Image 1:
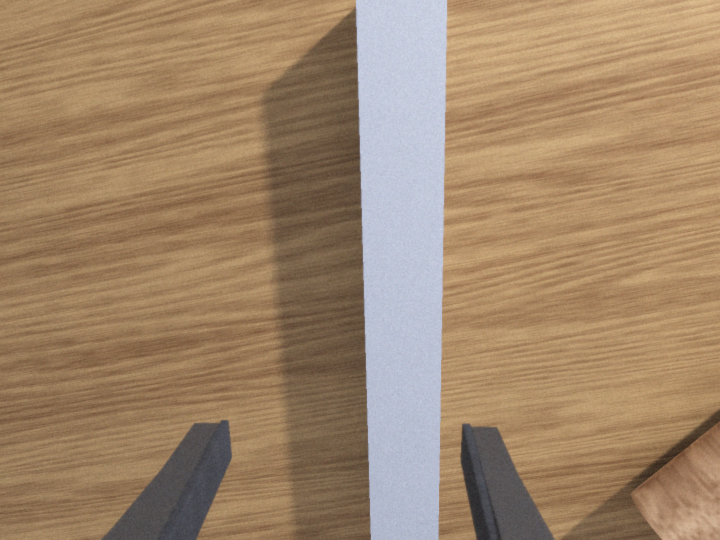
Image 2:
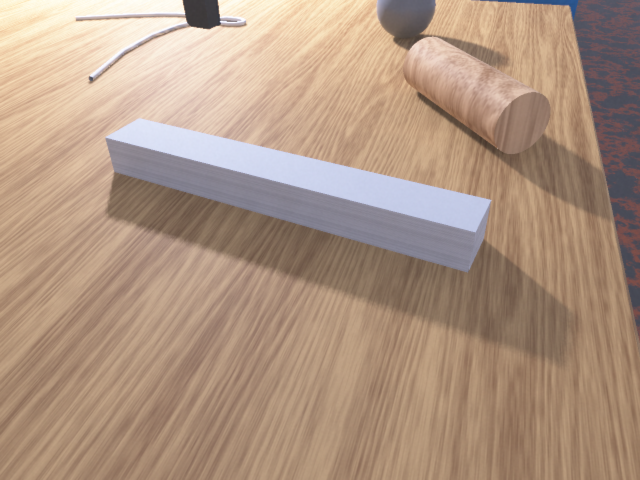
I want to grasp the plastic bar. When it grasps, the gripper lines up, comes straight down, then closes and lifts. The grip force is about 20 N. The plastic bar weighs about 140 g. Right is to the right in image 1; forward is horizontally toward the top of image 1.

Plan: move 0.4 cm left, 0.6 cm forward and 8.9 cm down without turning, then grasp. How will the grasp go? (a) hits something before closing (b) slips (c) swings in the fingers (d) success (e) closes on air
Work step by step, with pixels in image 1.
Open fingertips: (282, 292) and (422, 292)
Their height above the table: 2.0 cm
Way in: a finger hits the plastic bar at (427, 282).
Answer: a

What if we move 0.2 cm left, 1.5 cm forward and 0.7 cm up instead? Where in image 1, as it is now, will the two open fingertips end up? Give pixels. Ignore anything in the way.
(208, 399) and (459, 402)
